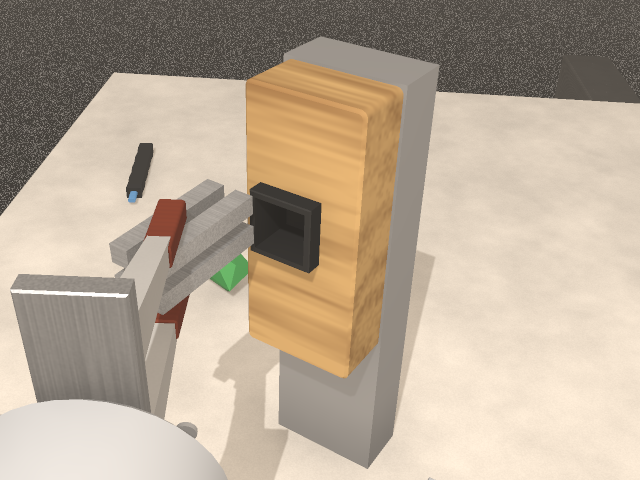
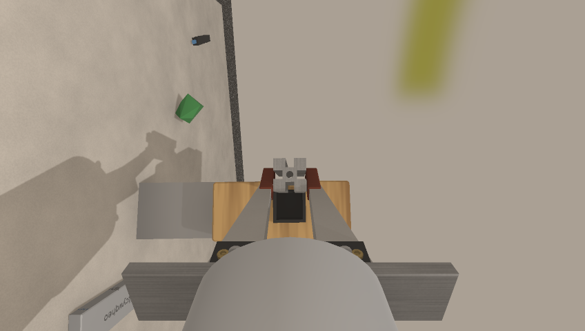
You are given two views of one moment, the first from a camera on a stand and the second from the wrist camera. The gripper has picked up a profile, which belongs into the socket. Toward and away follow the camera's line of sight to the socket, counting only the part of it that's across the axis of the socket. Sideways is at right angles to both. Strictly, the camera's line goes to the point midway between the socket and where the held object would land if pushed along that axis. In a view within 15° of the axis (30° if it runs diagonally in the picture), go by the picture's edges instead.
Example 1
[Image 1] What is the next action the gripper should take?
Swing the profile's back end 3° nearer to the camera, pivoting on its tip. Shift the profile 15.8 mm toward the bottom of the picture and 12.9 mm nearer to the camera. Then slide it straight in.

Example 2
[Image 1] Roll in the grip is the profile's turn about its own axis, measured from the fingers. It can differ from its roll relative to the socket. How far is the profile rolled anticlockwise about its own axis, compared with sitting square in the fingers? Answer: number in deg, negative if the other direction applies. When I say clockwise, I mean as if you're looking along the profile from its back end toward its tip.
0
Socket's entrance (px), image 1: (278, 232)
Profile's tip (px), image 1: (230, 211)
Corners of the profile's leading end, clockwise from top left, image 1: (207, 178), (252, 196), (254, 243), (210, 225)
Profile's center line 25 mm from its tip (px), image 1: (184, 244)
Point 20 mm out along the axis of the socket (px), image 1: (244, 258)
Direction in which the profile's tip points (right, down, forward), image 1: [0.55, -0.48, 0.69]
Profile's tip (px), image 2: (291, 179)
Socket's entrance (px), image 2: (289, 206)
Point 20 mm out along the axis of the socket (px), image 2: (290, 207)
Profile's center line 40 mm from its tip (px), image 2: (290, 175)
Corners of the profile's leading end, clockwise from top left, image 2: (278, 167), (304, 167), (304, 192), (278, 192)
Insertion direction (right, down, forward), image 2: [-0.03, 0.11, 0.99]
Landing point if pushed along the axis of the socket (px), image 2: (291, 179)
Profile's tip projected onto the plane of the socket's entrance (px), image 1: (232, 210)

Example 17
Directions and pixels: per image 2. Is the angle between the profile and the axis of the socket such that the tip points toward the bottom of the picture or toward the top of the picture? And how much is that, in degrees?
Down, 1°
